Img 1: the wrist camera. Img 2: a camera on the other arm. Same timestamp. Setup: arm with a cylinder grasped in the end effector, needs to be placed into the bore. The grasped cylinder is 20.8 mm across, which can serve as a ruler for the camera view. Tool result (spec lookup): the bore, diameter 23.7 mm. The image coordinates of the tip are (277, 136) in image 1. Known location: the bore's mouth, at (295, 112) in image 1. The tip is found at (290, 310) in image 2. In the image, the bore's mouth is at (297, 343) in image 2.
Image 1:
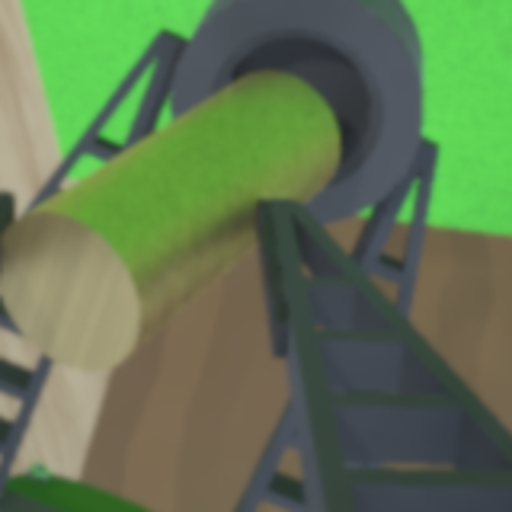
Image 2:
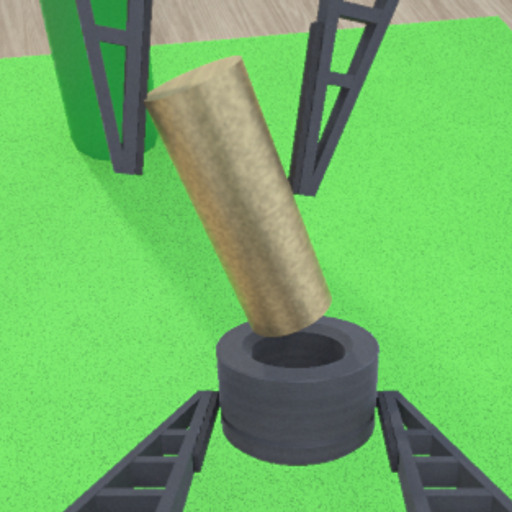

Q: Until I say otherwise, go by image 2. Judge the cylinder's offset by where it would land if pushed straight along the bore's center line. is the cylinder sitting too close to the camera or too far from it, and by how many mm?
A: too close to the camera, 1.1 mm
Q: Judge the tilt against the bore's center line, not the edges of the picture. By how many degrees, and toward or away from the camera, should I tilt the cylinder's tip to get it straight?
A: 9 degrees, toward the camera.
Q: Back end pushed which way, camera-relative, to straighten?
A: Away from the camera.
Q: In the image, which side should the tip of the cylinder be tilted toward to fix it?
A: Left
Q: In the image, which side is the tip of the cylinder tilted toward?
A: Right
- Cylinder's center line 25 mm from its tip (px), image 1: (193, 198)
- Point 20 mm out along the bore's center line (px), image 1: (282, 161)
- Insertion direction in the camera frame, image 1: [0.15, -0.40, 0.90]
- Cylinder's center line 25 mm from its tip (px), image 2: (250, 216)
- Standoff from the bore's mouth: 9.1 mm
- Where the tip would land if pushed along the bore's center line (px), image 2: (291, 345)
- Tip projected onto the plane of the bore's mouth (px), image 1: (283, 115)
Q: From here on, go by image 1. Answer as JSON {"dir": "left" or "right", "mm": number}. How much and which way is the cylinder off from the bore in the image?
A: {"dir": "left", "mm": 1.7}
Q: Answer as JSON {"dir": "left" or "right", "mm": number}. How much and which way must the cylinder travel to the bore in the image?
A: {"dir": "right", "mm": 1.7}
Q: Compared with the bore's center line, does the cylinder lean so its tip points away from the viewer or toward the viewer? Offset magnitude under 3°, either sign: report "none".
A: Toward
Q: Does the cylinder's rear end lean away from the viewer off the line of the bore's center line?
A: Yes
